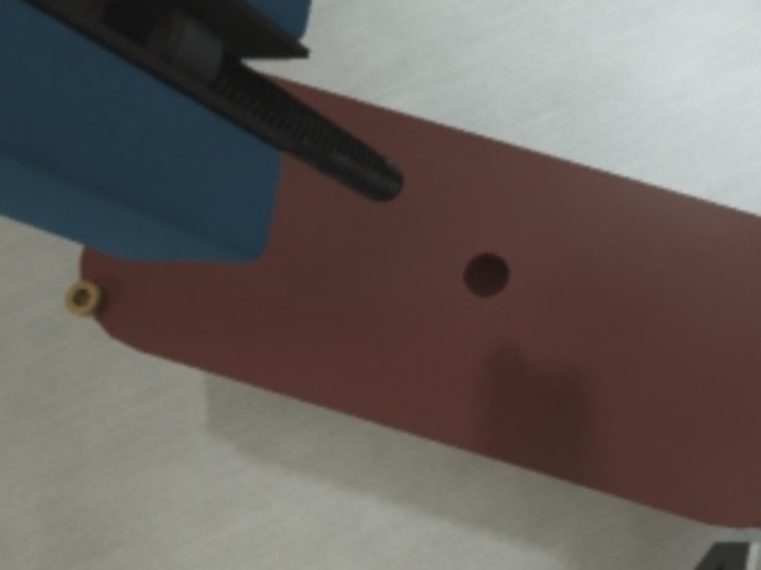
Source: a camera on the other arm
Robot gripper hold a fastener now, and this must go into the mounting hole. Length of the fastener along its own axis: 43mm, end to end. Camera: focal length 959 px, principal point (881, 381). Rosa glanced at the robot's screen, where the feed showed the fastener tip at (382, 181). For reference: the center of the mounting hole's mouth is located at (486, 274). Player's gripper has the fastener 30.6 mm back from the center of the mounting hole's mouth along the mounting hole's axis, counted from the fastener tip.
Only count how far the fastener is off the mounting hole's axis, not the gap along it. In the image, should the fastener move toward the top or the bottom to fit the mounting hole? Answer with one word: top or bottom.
bottom
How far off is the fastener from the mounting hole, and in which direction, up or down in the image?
4.3 mm up
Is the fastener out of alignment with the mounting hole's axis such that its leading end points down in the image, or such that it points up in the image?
Up
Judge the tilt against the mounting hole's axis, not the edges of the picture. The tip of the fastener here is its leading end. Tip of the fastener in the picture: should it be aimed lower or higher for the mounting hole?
lower
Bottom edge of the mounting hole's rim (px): (485, 297)
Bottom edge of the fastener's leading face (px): (381, 203)
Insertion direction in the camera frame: [0.00, 0.15, 0.99]
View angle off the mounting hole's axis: 27 deg
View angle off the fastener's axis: 32 deg
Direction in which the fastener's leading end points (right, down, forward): [0.00, 0.11, 0.99]
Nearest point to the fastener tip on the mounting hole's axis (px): (389, 213)
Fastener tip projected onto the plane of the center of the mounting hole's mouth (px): (480, 249)
